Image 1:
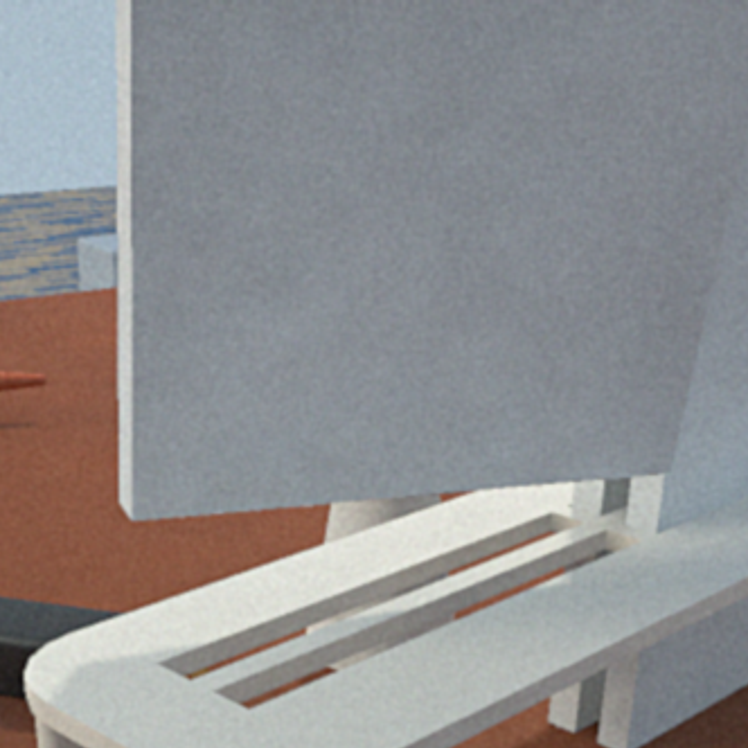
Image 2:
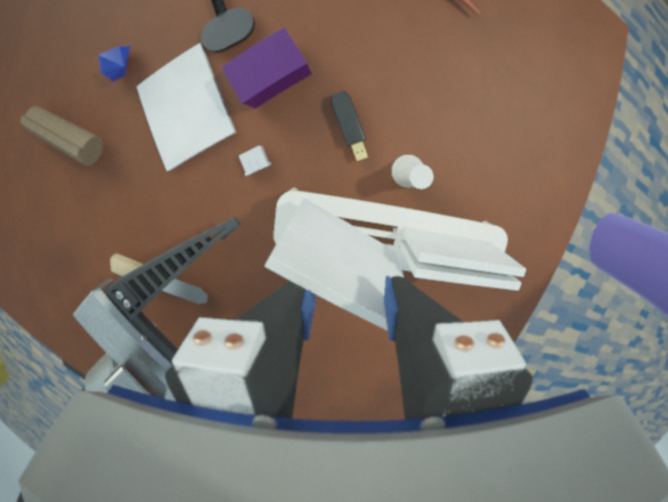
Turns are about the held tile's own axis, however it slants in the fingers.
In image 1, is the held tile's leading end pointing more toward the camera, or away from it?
away

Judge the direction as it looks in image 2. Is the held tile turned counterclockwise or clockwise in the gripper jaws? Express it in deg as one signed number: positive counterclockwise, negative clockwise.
-32

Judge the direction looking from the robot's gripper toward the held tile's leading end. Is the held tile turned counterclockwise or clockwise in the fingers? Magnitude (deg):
clockwise, 32 deg

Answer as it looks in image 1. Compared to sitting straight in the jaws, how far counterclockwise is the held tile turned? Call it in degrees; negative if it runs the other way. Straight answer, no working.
-32
